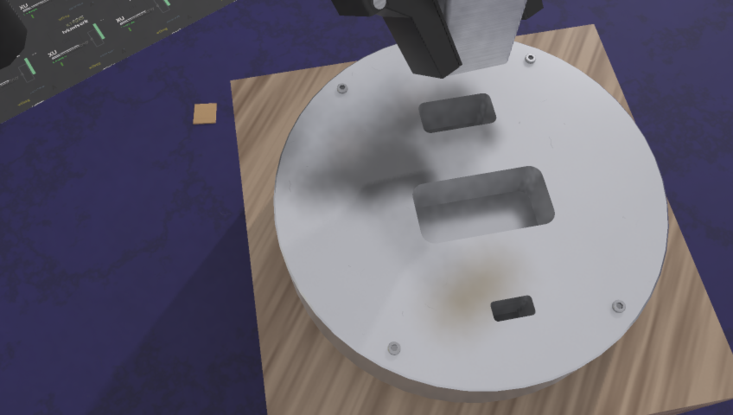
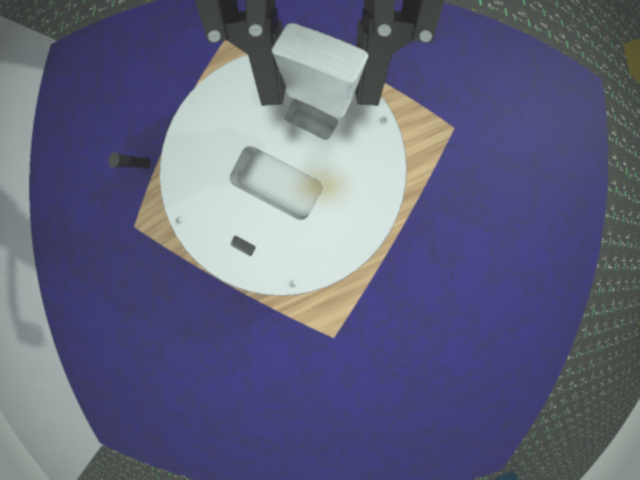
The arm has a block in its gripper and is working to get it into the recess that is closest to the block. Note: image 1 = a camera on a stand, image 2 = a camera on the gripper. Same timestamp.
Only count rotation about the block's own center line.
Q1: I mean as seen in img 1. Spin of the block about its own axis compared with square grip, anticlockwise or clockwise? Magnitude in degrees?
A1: 25° clockwise
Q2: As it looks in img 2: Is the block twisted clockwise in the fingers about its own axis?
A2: Yes
